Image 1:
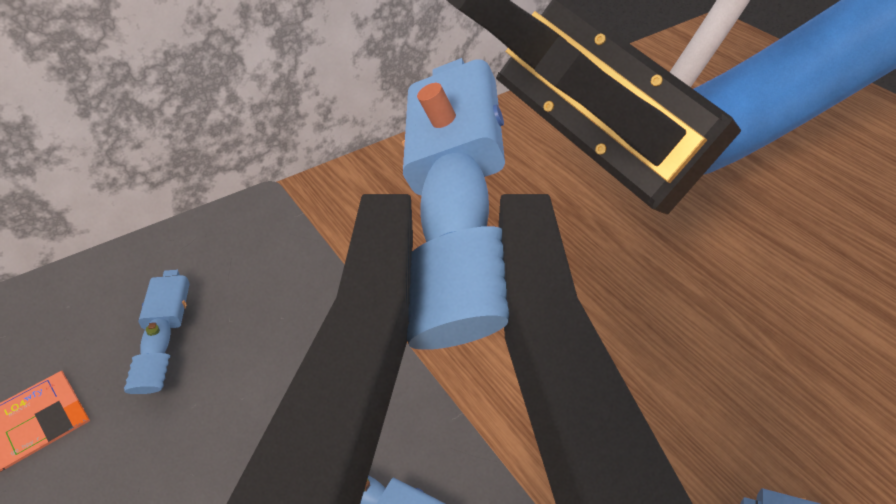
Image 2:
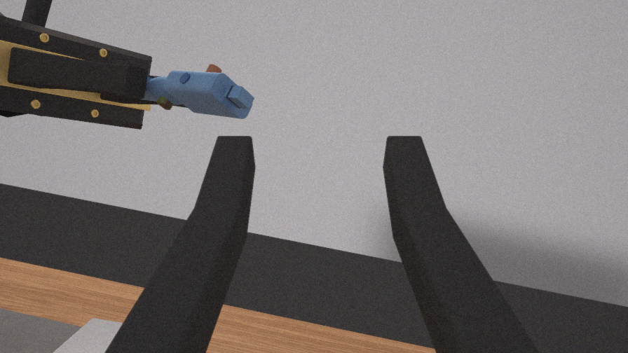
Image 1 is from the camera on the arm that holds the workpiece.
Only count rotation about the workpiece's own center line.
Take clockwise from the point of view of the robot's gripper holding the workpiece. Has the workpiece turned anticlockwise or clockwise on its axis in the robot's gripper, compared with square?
Anticlockwise
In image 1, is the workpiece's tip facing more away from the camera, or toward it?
Away
